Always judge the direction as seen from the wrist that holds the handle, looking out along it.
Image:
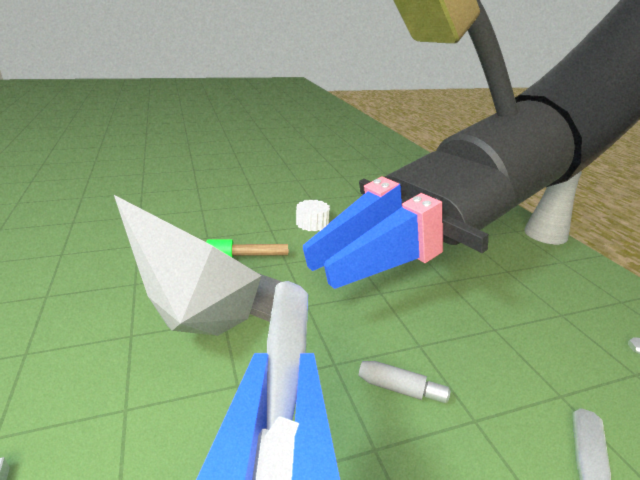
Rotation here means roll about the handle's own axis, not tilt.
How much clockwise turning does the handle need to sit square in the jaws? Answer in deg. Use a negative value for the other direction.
-28

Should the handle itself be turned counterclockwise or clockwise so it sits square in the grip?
Counterclockwise
